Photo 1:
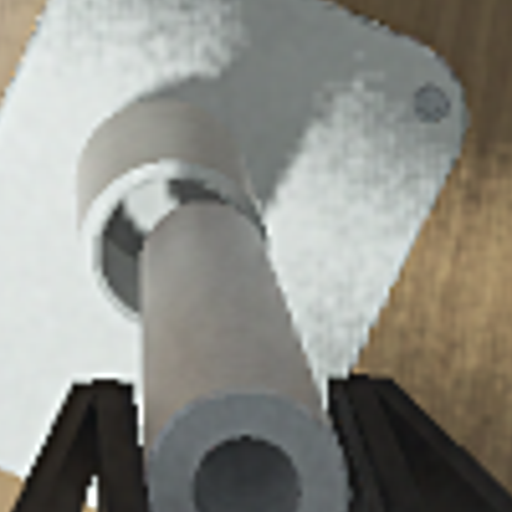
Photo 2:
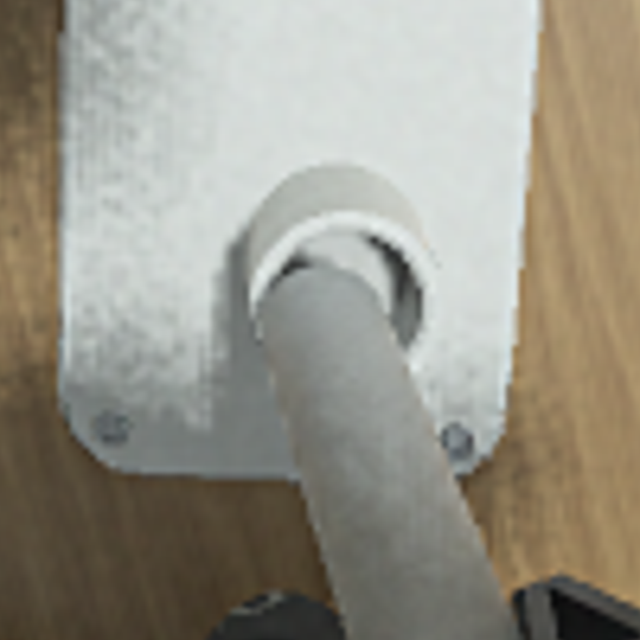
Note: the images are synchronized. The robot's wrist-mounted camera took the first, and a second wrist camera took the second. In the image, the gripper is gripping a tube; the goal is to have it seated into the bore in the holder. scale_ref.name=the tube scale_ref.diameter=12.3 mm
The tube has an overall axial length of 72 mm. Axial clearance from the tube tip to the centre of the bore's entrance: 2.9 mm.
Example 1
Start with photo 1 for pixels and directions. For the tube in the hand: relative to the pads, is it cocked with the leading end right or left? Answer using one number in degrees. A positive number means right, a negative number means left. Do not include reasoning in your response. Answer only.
3
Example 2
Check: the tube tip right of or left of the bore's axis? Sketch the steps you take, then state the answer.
Leading end at [204, 265], bore at [173, 254]
Gap along the axis ≈ 2.9 mm
Pushed straight in, it lands at [202, 254]
Its miss has a component of 28.3 px right
Scale that way ≈ 10.26 px/mm
Offset = 28.3 / 10.26 = 2.8 mm
So: Right
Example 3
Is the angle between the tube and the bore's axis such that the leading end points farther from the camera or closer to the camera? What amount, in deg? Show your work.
If it were straight, the tube would be seen about 21° from end-on
It's seen about 11° from end-on
Its back end leans 21 - 11 = 10° closer to the camera, so its leading end points farther from the camera
So: 10 degrees farther
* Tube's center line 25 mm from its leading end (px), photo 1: [214, 320]
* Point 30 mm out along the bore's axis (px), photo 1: [195, 380]
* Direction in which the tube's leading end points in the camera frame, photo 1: [0.04, 0.03, 1.00]
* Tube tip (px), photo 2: [321, 326]
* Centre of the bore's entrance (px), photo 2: [348, 308]
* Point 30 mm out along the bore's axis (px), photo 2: [367, 401]
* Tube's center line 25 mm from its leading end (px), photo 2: [363, 443]
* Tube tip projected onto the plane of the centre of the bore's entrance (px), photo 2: [320, 318]
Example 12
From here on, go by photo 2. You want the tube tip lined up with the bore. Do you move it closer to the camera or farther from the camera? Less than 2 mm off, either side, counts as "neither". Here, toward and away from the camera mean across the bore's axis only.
neither
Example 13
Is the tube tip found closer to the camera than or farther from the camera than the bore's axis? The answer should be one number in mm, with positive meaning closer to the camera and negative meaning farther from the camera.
-0.4
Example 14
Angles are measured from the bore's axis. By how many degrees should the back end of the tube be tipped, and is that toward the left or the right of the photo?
4°, toward the left.
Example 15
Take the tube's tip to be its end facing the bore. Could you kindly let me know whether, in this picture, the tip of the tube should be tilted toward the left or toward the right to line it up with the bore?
The tip should be tilted toward the right.
